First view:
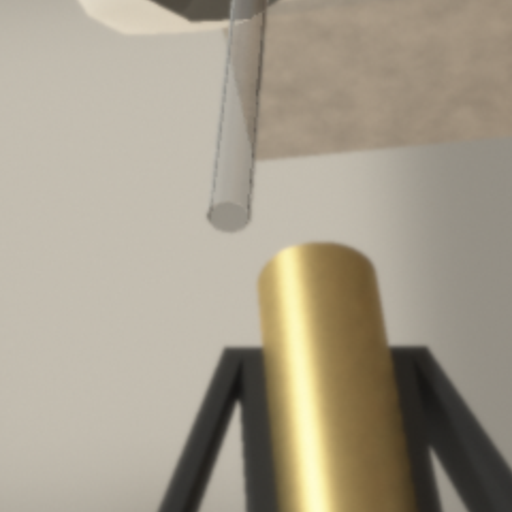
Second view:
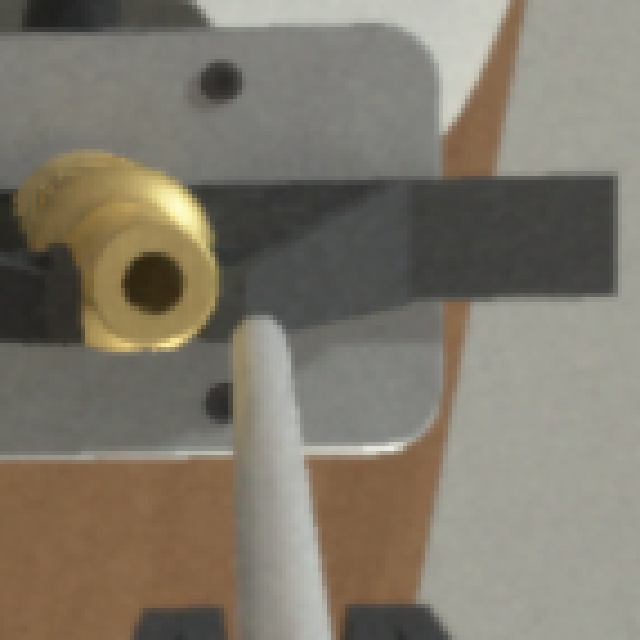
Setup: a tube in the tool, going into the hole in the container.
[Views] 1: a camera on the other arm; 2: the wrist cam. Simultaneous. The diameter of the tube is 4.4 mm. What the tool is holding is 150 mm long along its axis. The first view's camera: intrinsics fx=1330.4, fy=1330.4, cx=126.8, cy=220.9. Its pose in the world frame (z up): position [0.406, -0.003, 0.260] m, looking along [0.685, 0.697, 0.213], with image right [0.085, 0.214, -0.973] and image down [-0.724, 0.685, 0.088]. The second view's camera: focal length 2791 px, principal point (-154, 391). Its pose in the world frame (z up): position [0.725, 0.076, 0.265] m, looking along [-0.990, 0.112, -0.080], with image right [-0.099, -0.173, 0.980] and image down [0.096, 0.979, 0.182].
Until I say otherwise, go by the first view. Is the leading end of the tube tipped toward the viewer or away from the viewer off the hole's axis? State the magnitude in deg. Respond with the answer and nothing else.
3° toward
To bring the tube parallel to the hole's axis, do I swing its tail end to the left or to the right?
left
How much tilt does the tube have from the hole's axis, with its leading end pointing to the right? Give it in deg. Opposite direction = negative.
-6
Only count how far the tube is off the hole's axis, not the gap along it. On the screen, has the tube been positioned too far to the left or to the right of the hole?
It has been positioned too far to the left.
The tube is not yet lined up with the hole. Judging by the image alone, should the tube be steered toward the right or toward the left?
Toward the right
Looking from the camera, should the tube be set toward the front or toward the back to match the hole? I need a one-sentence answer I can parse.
It should be set toward the front.
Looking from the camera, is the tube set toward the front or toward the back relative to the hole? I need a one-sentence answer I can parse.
It is set toward the back.
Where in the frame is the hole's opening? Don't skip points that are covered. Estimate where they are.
(316, 279)
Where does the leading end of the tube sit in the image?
(228, 217)
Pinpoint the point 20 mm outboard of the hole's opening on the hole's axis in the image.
(298, 134)
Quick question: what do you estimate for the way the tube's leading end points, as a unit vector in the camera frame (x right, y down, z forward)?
[-0.12, 0.68, -0.72]
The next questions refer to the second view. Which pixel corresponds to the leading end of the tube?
(258, 343)
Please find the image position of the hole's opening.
(153, 283)
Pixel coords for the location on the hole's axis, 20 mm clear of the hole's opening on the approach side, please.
(176, 302)
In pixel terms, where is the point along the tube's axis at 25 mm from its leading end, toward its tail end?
(262, 392)
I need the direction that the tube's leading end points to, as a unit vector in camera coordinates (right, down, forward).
[0.13, -0.16, 0.98]
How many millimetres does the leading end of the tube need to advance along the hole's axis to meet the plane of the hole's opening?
12.2 mm
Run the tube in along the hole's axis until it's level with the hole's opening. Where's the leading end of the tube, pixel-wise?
(240, 330)
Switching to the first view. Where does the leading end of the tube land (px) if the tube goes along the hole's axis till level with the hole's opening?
(235, 309)
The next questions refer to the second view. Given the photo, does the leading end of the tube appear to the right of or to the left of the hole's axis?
right
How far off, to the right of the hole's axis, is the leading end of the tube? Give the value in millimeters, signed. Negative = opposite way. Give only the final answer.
7.4
